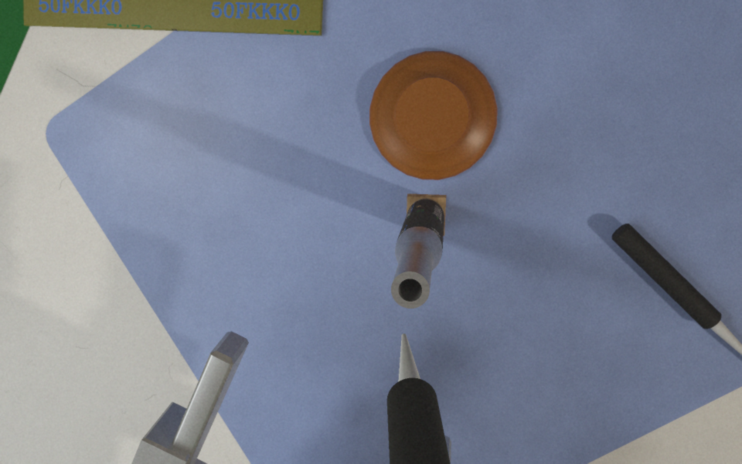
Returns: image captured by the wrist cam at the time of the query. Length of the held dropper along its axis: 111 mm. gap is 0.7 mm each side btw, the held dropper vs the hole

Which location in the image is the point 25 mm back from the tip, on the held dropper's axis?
(408, 372)
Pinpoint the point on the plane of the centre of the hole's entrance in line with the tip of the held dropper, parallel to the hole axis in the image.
(410, 301)
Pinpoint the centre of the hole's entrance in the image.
(410, 290)
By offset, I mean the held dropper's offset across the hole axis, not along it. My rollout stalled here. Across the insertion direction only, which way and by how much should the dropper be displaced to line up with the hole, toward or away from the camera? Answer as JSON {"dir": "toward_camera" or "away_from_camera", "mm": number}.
{"dir": "toward_camera", "mm": 4.2}
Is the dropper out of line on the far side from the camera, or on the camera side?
On the far side from the camera, 4.2 mm.
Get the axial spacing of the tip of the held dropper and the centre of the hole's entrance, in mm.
32.8
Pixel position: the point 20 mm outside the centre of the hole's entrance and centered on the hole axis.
(406, 308)
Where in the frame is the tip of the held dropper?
(403, 335)
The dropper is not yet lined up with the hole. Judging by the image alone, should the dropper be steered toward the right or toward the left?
Toward the left
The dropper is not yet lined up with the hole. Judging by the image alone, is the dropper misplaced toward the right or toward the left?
Toward the right
